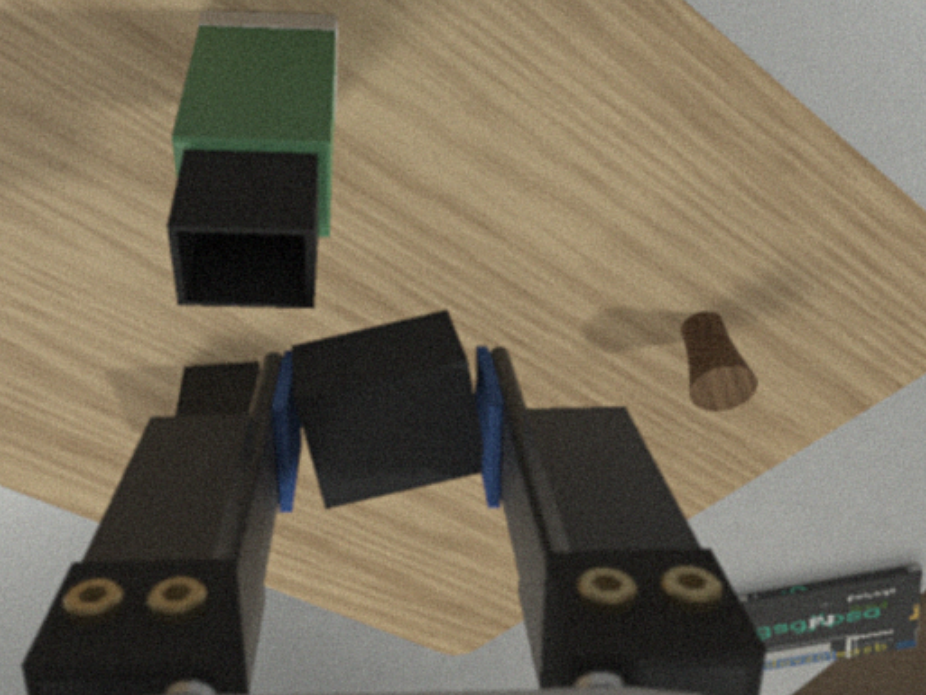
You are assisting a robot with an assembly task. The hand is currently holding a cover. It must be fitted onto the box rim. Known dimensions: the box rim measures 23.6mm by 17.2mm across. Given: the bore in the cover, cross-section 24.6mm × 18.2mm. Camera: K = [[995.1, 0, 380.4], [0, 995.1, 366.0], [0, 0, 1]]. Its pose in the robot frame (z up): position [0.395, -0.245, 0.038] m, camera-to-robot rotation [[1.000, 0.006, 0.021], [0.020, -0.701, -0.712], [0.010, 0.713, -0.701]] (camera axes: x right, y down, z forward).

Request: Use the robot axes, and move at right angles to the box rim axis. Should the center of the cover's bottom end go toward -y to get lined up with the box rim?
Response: no
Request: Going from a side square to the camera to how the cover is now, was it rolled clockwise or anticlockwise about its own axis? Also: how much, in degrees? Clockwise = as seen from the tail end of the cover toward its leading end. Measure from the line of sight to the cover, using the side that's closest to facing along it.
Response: 0°
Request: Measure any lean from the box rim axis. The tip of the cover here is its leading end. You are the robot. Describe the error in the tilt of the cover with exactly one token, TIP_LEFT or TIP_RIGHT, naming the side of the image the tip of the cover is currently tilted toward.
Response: TIP_LEFT
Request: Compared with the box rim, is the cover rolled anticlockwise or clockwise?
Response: anticlockwise
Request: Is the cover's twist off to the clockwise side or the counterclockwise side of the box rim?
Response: counterclockwise
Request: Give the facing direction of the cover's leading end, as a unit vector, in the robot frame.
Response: [-0.09, -0.32, -0.94]
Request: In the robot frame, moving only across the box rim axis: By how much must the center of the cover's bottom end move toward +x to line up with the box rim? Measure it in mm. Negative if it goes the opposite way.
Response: -23.4
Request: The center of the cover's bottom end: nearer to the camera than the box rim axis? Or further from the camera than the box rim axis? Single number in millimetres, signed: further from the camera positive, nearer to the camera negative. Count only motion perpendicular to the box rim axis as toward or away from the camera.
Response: +19.3
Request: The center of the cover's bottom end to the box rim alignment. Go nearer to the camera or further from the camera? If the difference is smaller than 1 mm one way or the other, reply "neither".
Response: nearer
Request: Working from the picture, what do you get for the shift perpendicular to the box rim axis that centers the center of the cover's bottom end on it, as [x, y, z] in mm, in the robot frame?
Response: [-23.4, 20.9, 0.0]
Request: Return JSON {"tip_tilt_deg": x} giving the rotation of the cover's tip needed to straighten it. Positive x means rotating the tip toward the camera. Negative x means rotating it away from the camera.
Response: {"tip_tilt_deg": 19}
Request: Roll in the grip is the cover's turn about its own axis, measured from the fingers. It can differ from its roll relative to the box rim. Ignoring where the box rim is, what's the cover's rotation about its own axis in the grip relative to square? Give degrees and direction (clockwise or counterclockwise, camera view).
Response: 10° counterclockwise
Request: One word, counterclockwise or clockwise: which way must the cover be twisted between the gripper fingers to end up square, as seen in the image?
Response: clockwise
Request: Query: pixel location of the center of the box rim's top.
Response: (243, 269)
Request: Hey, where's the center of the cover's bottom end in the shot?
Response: (381, 379)
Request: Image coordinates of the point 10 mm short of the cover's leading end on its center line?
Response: (387, 406)
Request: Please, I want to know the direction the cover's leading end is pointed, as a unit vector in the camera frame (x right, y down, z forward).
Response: [-0.10, -0.45, 0.89]
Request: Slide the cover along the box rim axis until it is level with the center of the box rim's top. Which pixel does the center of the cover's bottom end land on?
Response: (381, 358)
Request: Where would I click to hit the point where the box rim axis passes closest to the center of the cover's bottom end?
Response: (240, 289)
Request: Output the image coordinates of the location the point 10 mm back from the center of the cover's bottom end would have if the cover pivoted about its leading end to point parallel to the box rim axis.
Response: (382, 421)
